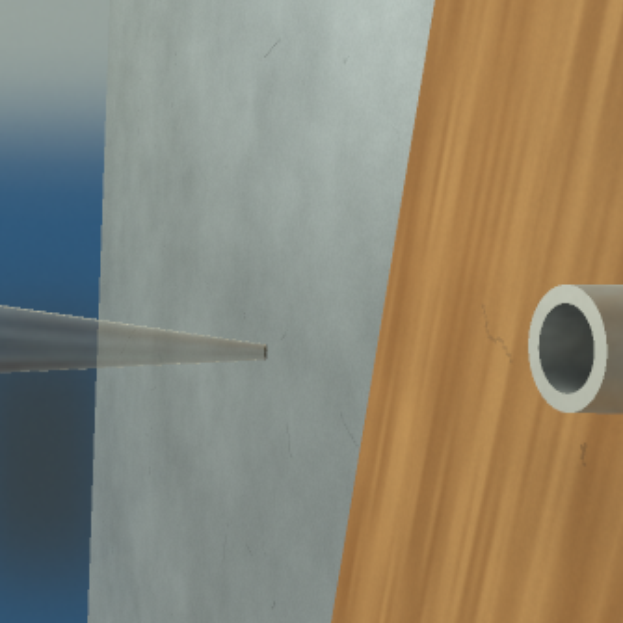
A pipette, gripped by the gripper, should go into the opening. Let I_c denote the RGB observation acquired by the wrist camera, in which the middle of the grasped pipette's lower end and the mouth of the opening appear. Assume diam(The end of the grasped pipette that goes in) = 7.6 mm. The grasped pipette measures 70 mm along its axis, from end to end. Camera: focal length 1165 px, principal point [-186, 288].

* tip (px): [265, 352]
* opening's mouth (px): [565, 348]
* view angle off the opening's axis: 59 degrees
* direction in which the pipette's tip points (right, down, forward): [0.98, 0.04, -0.18]
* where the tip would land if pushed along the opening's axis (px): [562, 354]
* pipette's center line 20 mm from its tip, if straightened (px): [59, 350]
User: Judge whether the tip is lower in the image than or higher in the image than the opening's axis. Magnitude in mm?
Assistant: lower, 0.6 mm
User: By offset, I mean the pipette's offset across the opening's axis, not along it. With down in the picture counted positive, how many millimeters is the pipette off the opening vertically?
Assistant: 0.6 mm
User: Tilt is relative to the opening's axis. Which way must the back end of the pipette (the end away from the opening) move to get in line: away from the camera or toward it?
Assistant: Toward it
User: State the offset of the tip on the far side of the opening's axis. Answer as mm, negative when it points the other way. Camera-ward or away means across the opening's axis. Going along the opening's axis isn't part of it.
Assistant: 0.5
